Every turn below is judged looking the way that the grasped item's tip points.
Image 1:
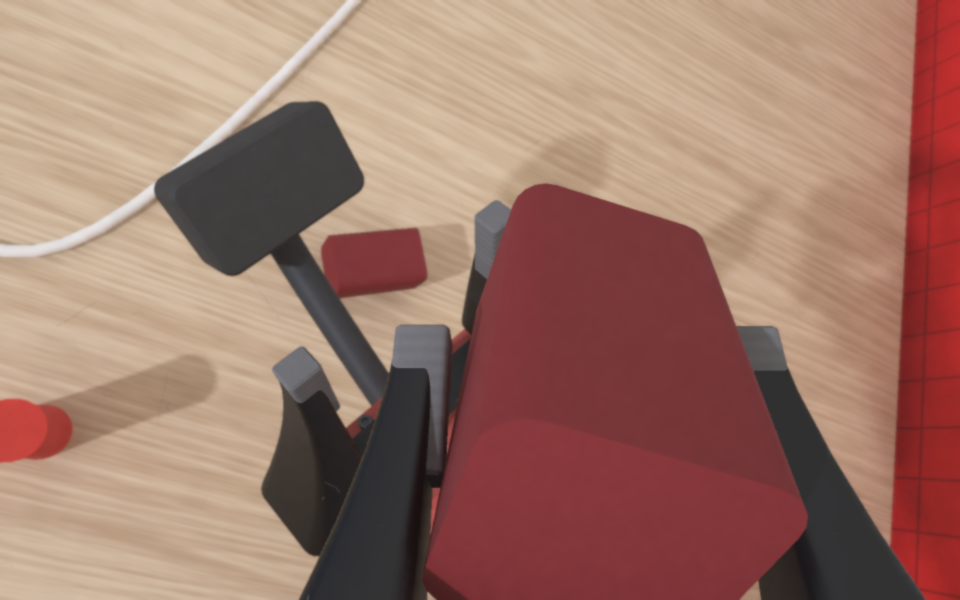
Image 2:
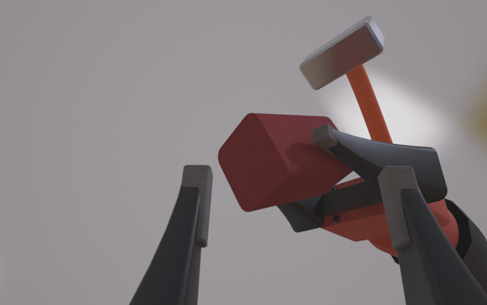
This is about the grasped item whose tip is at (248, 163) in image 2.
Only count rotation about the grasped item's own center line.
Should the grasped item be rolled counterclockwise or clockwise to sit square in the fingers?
counterclockwise
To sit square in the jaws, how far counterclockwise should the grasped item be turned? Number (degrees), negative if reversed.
17.0
